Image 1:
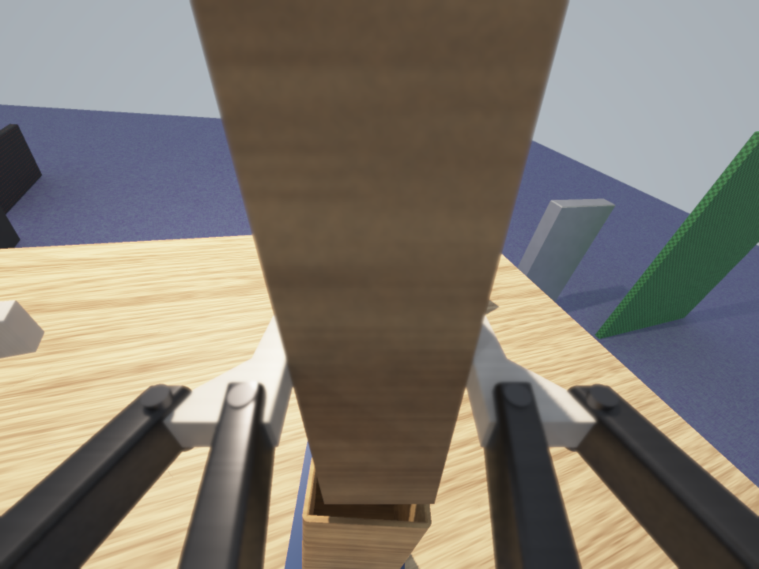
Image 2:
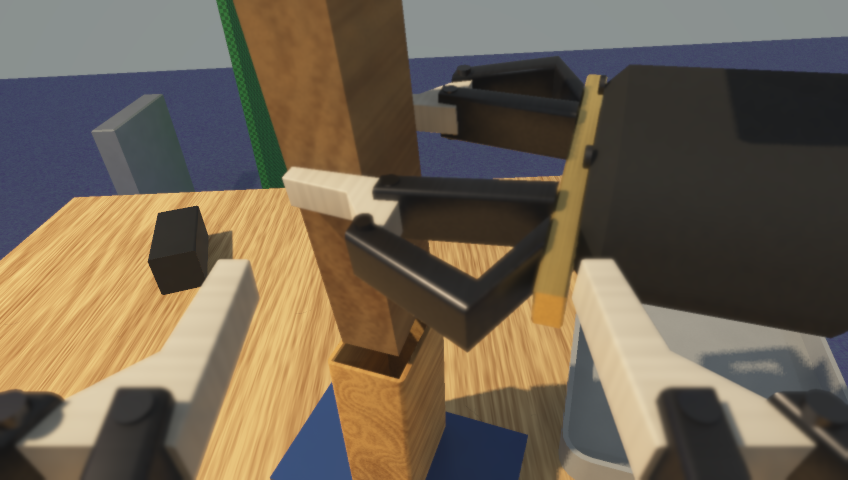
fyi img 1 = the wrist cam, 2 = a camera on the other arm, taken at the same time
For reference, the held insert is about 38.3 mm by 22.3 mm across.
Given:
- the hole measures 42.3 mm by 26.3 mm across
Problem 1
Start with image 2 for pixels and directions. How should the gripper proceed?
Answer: Tilt the held insert's tail end 4° to the right and 7° further from the camera, pivoting on its tip. Move the held insert 2.7 mm nearer to the camera. Then push it straight in.
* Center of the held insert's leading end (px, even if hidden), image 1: (379, 471)
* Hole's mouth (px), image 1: (369, 478)
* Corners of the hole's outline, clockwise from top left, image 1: (319, 441), (419, 448), (426, 521), (308, 514)
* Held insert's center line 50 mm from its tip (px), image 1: (379, 394)
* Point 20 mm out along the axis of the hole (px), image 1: (376, 454)
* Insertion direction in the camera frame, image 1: [-0.15, 0.78, 0.61]
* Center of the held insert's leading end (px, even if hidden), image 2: (390, 311)
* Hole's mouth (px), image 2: (388, 329)
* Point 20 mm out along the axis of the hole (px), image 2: (384, 289)
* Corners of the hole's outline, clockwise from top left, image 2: (380, 290), (438, 302), (399, 378), (333, 360)
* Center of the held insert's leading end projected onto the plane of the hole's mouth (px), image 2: (391, 324)
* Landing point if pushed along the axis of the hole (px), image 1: (377, 478)
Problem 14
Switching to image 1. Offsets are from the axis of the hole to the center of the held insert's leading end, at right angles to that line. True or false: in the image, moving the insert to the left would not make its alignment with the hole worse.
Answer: True
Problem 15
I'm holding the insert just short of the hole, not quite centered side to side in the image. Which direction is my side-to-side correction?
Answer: Leftward.
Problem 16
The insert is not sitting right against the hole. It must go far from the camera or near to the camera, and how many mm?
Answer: Near to the camera, by 1.0 mm.
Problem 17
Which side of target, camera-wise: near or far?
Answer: Far.
